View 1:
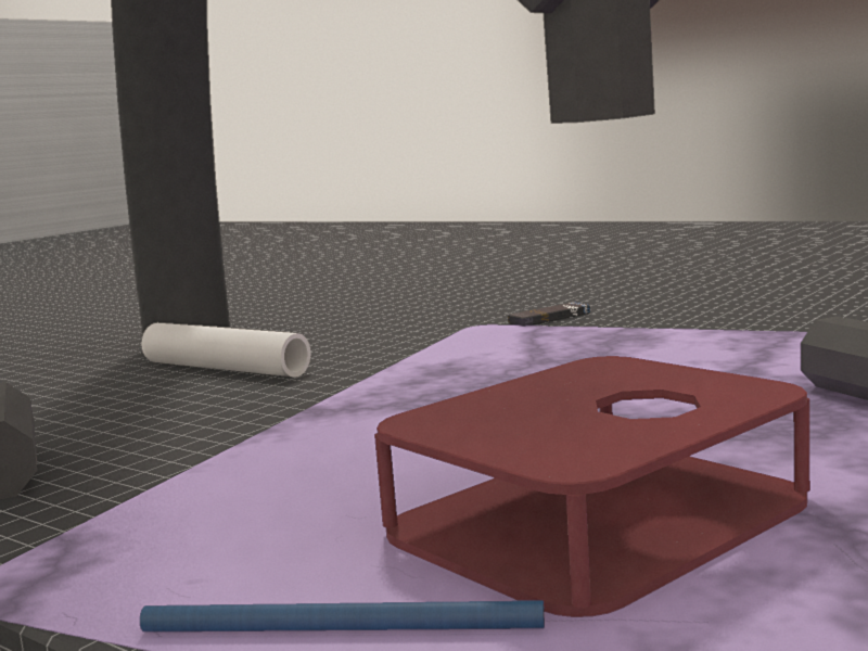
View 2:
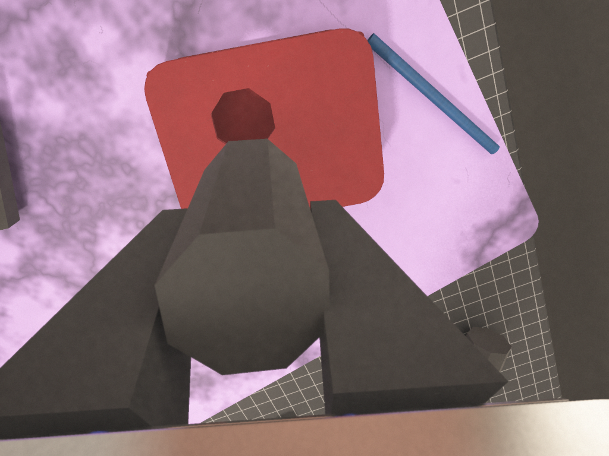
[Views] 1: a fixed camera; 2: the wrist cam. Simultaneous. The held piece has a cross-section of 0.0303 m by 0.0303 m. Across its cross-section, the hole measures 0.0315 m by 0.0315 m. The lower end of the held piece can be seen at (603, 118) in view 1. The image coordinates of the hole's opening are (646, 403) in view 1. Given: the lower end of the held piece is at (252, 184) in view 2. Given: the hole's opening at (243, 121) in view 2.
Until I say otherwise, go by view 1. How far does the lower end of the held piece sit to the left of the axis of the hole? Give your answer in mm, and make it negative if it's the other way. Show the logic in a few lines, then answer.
Tip at (603, 118), hole at (646, 403)
Gap along the axis ≈ 89.5 mm
Pushed straight in, it lands at (615, 406)
Its miss has a component of 31.3 px left
Scale that way ≈ 3.22 px/mm
Offset = 31.3 / 3.22 = 9.7 mm
Answer: 9.7
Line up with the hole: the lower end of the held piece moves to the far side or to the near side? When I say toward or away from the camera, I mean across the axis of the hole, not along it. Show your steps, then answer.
Tip at (603, 118), hole at (646, 403)
Gap along the axis ≈ 89.5 mm
Pushed straight in, it lands at (615, 406)
Its miss has a component of 1.9 px to the near side
Scale that way ≈ 0.89 px/mm
Offset = 1.9 / 0.89 = 2.1 mm
Answer: Far side
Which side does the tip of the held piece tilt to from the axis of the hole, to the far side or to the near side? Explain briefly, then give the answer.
If it were straight, the held piece would be seen about 89° from end-on
It's seen about 87° from end-on
Its back end leans 89 - 87 = 2° to the near side, so its tip points to the far side
Answer: Far side
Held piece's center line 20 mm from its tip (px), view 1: (599, 49)
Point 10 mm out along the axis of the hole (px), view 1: (645, 372)
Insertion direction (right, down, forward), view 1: [0.08, 0.98, 0.20]
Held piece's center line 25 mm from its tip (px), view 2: (251, 211)
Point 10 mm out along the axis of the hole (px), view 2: (241, 124)
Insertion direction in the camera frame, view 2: [-0.06, -0.42, 0.91]
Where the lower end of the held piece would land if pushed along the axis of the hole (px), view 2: (260, 129)
